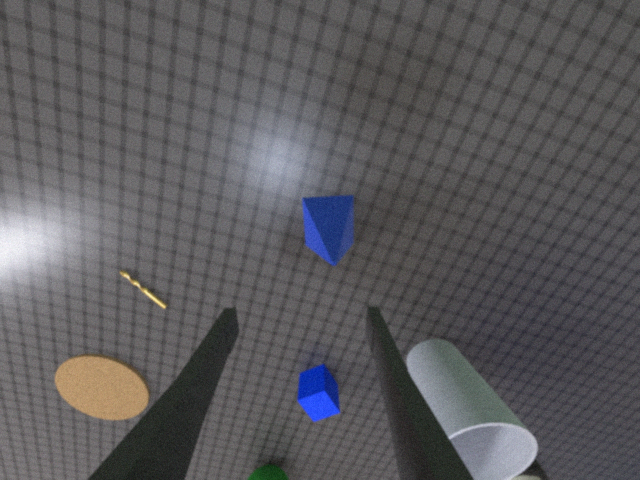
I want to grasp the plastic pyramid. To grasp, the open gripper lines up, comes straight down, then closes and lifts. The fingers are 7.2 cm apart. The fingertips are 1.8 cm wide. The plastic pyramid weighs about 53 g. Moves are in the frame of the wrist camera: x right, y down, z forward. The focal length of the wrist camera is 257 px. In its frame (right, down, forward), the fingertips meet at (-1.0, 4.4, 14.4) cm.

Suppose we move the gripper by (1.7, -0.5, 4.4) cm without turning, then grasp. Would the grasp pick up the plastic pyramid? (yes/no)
no

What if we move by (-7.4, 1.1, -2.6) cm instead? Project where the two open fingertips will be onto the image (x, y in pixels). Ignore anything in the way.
(59, 360) and (216, 359)

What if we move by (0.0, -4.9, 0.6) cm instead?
(241, 232) and (364, 231)

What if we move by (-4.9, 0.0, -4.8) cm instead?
(65, 359) and (258, 357)

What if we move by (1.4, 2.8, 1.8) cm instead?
(269, 354) and (383, 353)
